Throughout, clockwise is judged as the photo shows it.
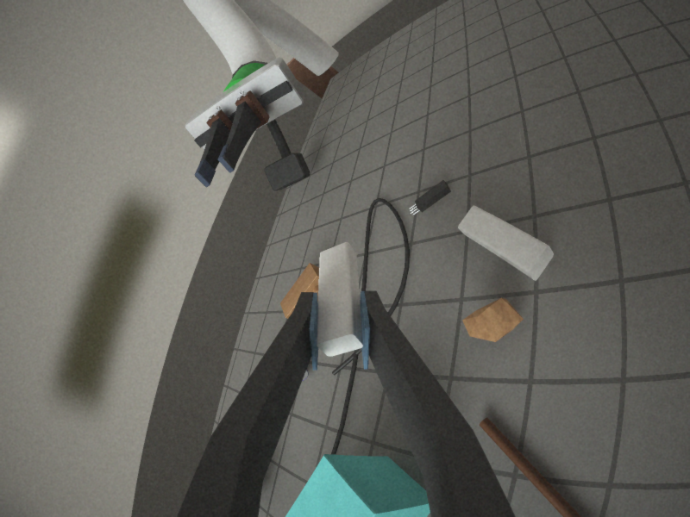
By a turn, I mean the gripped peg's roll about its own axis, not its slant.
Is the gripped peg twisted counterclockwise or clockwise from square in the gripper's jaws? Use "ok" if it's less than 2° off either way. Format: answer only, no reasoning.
counterclockwise
